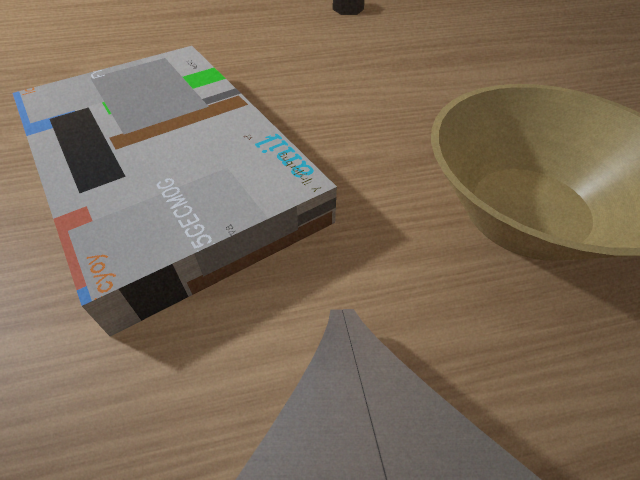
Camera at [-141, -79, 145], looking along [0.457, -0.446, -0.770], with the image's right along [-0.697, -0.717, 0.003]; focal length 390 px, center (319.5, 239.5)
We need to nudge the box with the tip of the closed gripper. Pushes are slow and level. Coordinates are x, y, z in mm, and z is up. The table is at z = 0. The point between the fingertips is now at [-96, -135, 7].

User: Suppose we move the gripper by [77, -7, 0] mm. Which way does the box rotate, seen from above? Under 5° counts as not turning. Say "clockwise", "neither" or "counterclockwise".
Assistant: neither

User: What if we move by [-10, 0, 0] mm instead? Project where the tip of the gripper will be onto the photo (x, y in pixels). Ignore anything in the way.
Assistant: [359, 339]
